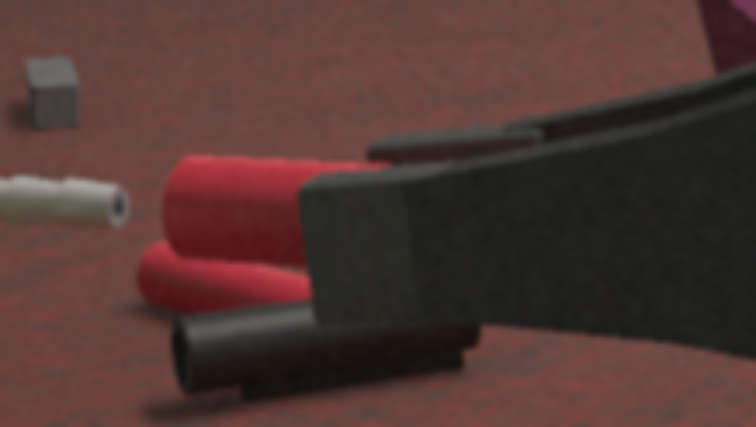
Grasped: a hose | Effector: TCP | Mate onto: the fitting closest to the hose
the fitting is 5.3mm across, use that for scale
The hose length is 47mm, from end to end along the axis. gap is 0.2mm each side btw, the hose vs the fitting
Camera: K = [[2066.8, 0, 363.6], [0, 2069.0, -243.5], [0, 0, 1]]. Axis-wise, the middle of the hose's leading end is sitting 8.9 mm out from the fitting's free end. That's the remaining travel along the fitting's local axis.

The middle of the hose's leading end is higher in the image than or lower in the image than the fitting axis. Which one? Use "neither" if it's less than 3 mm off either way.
neither

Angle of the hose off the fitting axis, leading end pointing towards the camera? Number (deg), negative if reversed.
-4

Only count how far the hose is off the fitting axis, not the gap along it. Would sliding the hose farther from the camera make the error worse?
No

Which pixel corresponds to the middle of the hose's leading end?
[187, 207]

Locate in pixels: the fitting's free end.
[118, 207]

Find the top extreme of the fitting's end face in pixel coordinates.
[120, 186]

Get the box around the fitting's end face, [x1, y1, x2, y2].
[108, 187, 128, 227]

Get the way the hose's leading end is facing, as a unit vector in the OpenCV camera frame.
[-0.88, 0.05, 0.46]

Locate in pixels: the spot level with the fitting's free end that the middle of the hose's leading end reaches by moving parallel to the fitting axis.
[111, 203]
